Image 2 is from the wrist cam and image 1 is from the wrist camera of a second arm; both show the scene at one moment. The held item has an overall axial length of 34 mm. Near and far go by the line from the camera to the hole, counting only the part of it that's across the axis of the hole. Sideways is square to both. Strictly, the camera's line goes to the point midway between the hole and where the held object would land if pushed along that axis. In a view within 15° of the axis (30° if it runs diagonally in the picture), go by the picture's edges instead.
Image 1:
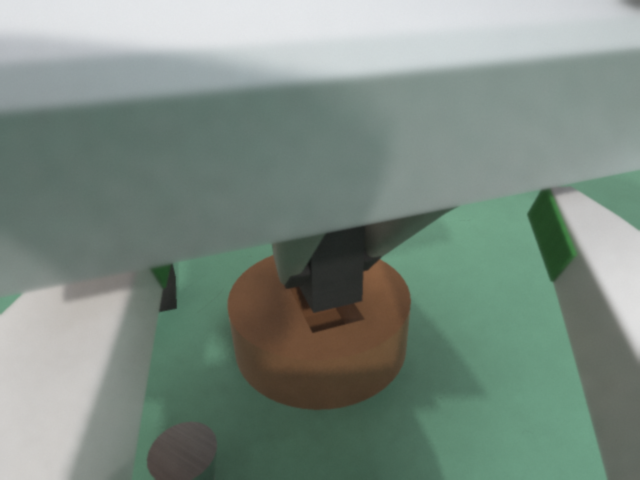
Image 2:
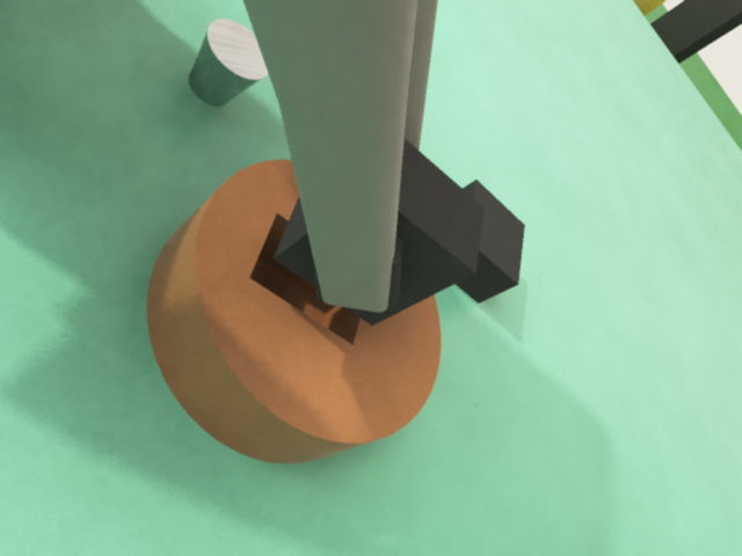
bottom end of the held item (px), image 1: (324, 285)
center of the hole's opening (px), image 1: (325, 302)
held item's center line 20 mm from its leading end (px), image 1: (323, 243)
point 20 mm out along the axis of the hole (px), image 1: (323, 262)
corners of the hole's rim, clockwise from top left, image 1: (289, 286), (335, 275), (365, 319), (312, 333)
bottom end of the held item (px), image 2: (334, 262)
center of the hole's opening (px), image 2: (315, 278)
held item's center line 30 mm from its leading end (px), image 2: (419, 206)
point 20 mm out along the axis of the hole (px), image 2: (364, 246)
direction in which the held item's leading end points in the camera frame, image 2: [-0.64, 0.38, 0.67]
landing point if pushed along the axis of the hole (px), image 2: (313, 276)
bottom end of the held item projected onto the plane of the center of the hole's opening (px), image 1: (325, 303)
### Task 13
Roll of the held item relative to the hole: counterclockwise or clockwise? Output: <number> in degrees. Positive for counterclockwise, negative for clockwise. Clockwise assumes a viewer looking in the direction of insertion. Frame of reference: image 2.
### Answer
0
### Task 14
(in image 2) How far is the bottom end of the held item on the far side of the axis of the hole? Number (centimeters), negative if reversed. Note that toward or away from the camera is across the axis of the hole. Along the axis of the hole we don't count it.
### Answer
-0.02
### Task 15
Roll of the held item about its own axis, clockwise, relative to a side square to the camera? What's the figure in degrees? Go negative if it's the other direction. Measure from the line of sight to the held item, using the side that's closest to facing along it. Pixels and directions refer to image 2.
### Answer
-29
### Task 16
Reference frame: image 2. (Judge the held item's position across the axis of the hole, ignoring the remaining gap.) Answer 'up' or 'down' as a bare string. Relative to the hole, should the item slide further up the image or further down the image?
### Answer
down
